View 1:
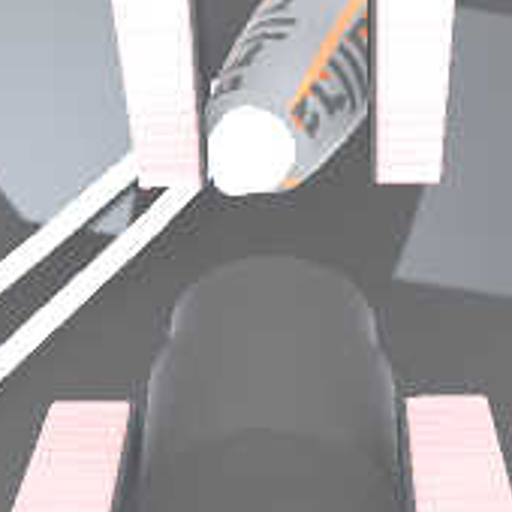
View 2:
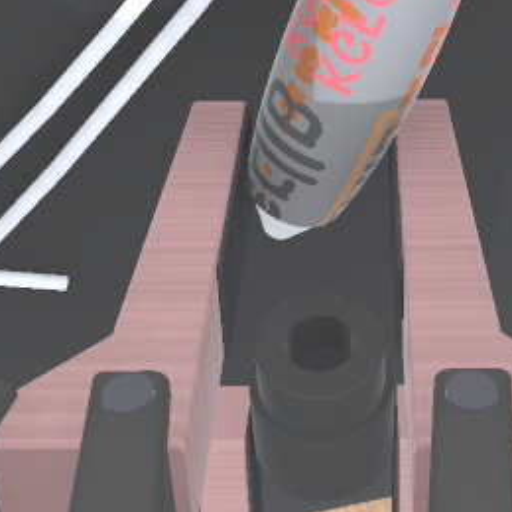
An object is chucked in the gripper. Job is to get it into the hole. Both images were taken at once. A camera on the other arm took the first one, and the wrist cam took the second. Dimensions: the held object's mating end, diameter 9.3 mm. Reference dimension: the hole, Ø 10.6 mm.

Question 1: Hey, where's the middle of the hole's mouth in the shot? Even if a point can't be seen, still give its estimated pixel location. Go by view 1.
x=273, y=330

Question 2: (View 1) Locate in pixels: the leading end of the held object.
x=229, y=180

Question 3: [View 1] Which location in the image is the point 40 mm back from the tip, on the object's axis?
x=353, y=3

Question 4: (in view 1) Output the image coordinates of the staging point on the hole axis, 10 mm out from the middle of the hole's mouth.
x=274, y=264

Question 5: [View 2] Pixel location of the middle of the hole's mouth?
x=319, y=343

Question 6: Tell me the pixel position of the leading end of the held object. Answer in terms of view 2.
x=277, y=228

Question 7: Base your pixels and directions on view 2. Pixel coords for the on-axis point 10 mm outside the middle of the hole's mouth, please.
x=317, y=298

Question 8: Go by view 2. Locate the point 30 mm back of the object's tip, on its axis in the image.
x=351, y=63

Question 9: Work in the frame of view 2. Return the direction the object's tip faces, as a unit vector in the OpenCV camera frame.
[-0.34, 0.78, 0.52]

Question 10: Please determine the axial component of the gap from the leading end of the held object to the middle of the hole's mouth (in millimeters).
24 mm

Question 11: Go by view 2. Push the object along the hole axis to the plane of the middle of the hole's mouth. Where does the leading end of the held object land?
x=286, y=342

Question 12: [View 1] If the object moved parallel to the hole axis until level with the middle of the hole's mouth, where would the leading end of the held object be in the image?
x=221, y=332

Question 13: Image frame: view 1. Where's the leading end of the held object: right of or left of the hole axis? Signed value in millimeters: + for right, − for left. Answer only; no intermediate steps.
-5

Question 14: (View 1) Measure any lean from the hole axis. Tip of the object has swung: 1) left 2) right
1

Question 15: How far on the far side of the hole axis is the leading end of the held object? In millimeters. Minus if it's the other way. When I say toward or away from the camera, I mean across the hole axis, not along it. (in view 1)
1

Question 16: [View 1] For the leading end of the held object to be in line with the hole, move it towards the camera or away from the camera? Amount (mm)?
Towards, 1 mm

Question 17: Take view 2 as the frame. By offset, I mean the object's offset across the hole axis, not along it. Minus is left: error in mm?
-5 mm
